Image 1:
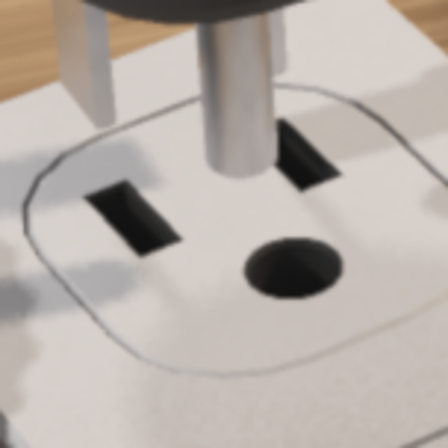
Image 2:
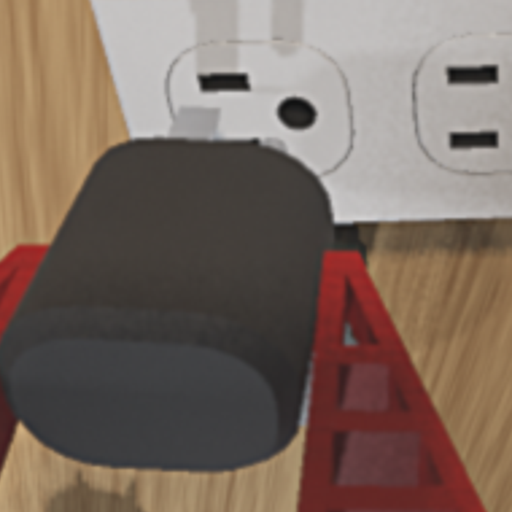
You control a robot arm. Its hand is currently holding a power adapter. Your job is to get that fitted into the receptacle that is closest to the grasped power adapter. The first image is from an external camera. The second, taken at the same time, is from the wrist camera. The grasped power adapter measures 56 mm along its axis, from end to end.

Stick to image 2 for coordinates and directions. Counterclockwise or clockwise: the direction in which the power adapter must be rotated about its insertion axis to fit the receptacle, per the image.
counterclockwise
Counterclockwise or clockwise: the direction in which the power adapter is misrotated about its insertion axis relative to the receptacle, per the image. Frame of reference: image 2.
clockwise
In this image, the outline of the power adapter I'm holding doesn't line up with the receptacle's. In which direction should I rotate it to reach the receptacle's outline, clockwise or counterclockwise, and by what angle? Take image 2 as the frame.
Counterclockwise, 5°.
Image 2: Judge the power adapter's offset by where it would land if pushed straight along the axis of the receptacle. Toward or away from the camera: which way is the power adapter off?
Away from the camera
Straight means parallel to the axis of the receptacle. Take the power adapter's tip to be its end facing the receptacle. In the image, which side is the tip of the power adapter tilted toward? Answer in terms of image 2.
Right
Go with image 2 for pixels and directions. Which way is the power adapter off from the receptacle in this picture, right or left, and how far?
Left, 2.5 mm
